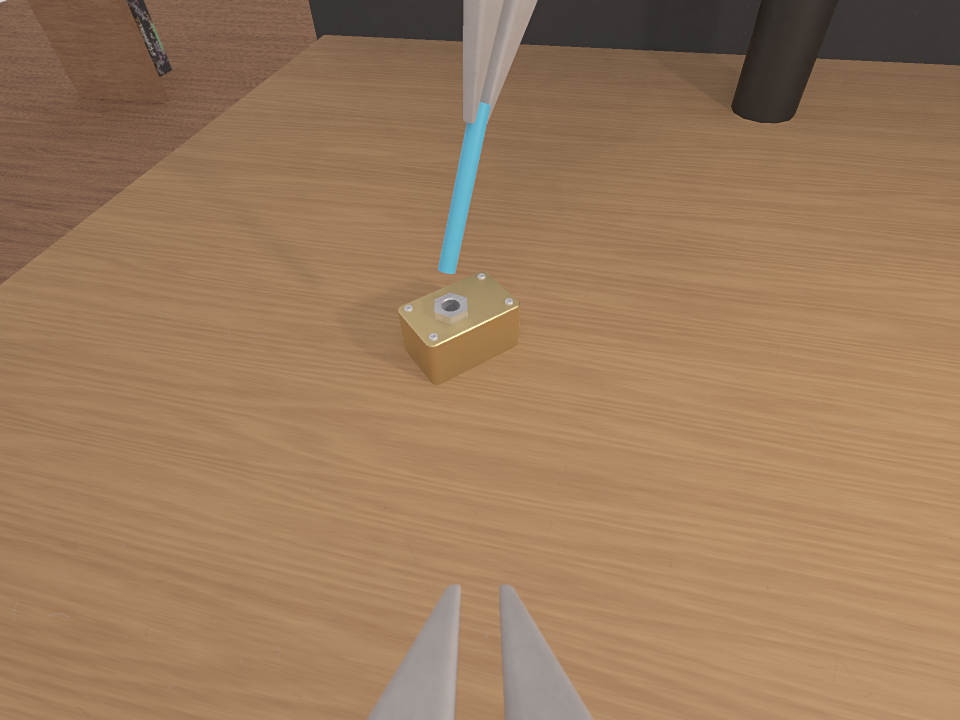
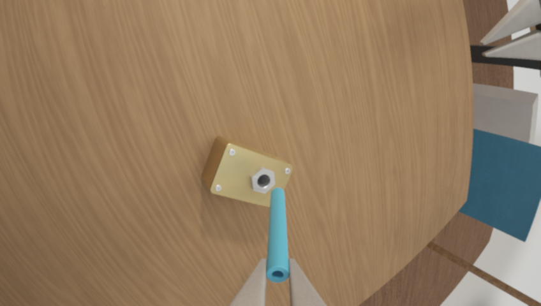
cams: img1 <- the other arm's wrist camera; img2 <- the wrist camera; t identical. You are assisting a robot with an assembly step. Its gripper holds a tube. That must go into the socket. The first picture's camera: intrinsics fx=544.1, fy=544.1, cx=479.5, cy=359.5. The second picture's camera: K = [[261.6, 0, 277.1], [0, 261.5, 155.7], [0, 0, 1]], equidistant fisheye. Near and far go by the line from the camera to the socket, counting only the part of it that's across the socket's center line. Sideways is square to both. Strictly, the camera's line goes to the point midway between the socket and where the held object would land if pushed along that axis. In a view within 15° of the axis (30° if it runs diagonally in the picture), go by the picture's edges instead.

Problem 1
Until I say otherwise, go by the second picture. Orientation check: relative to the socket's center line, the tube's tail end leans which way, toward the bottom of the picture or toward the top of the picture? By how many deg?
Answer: 18 degrees down
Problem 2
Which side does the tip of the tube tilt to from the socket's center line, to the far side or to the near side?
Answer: far side
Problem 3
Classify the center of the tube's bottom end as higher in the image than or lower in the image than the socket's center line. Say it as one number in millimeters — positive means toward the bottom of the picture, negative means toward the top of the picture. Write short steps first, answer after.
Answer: Tip at (277, 193), socket at (263, 181)
Gap along the axis ≈ 22.9 mm
Pushed straight in, it lands at (263, 182)
Its miss has a component of 0.9 px toward the bottom of the picture
Scale that way ≈ 1.34 px/mm
Offset = 0.9 / 1.34 = 0.7 mm
=> 0.7
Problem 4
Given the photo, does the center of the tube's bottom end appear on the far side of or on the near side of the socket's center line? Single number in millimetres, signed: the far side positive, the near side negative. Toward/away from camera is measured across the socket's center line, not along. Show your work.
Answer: The second picture: tip at (277, 193), socket at (263, 181)
The first picture: tip at (446, 270), socket at (450, 304)
Let g be the gap along the axis, d the offset away from the second picture's camera, and s the offset downward in the second picture
s ≈ 0.7 mm
In the second picture it looks 12.6 mm out along the axis: 0.53 g + 0.85 d = 12.6
In the first picture it looks 17.7 mm out along the axis: 0.75 g - 0.09 d + 0.65 s = 17.7
Solving: g = 23.0 mm, d = 0.5 mm
=> 0.5
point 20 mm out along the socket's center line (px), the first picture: (448, 275)
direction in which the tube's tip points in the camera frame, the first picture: [-0.22, 0.89, 0.40]
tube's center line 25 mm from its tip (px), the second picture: (277, 211)
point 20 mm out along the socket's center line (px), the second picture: (275, 191)
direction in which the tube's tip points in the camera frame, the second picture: [0.00, -0.27, 0.96]
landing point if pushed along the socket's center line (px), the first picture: (449, 304)
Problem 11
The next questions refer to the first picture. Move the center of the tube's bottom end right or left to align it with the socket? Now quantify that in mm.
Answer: 0.6 mm right
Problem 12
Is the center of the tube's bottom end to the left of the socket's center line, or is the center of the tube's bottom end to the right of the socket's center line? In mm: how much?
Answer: 0.6 mm left
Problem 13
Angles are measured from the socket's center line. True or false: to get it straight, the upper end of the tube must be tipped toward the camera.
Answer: True
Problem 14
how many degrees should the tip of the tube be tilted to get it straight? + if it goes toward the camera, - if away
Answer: -22°
